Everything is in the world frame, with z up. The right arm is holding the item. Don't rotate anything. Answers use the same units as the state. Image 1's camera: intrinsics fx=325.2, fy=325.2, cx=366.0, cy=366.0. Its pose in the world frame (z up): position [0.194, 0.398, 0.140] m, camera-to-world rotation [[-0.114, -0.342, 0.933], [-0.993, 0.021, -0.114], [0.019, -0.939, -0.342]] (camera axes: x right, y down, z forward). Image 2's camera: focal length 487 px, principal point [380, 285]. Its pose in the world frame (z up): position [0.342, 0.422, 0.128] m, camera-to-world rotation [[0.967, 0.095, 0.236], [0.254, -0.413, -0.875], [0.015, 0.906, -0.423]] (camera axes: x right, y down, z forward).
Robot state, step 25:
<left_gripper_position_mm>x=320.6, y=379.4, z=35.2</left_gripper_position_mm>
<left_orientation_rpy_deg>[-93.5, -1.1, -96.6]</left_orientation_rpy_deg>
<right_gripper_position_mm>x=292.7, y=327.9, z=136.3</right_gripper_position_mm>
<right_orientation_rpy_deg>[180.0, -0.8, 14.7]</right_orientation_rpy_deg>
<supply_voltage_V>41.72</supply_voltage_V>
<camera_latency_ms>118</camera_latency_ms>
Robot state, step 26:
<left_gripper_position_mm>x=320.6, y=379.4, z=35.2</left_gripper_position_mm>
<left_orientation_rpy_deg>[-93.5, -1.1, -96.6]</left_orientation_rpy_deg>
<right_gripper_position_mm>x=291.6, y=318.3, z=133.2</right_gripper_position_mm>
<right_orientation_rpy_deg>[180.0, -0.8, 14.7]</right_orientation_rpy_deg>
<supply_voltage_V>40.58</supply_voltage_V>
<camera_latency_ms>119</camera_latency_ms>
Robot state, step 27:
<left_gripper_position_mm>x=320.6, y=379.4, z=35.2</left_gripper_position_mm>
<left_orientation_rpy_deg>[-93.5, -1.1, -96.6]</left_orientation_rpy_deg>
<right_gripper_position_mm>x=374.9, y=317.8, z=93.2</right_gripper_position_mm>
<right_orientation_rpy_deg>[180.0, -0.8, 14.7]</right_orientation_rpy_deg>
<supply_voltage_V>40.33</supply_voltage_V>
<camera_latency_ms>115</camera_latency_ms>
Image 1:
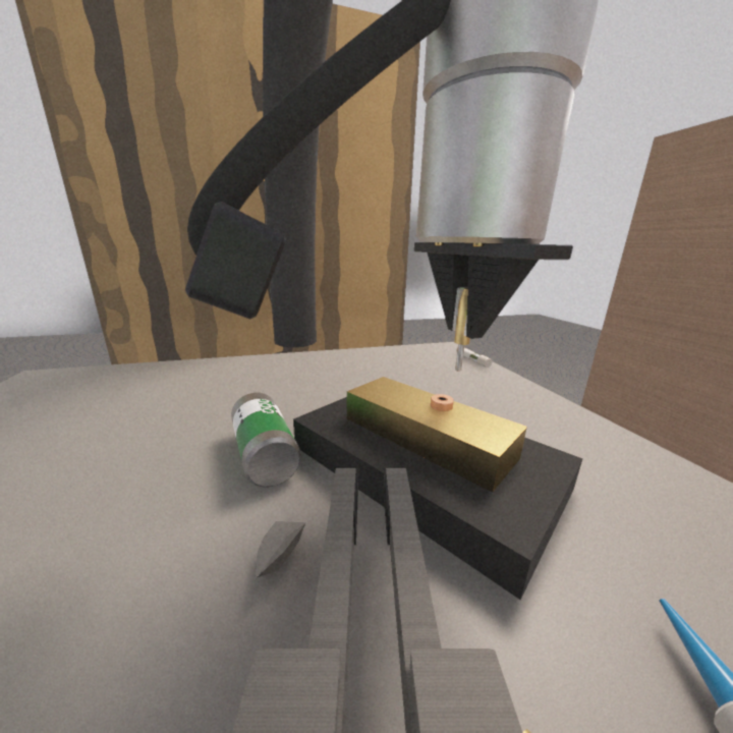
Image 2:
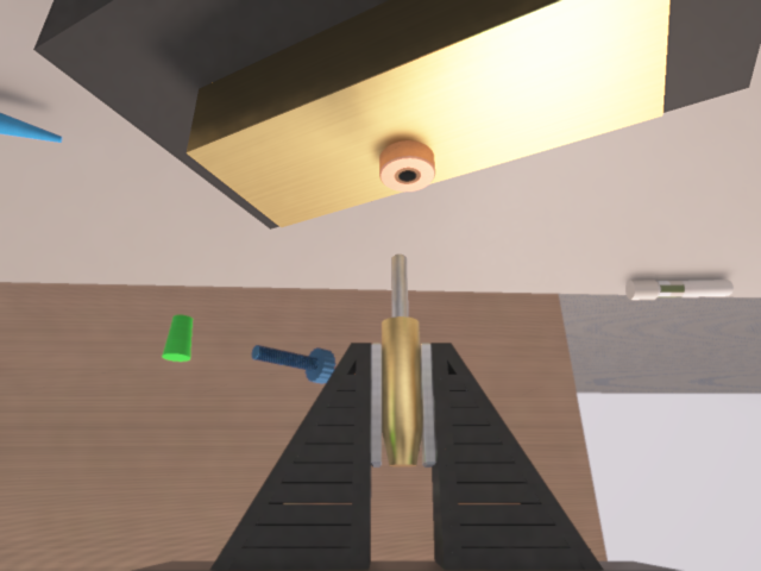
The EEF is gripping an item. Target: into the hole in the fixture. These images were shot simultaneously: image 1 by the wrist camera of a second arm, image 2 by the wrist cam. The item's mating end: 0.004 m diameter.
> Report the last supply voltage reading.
40.33 V
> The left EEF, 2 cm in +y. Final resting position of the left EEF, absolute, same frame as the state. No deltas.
x=320.6, y=399.4, z=35.2
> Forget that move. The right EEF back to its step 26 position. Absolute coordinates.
x=291.6, y=318.3, z=133.2
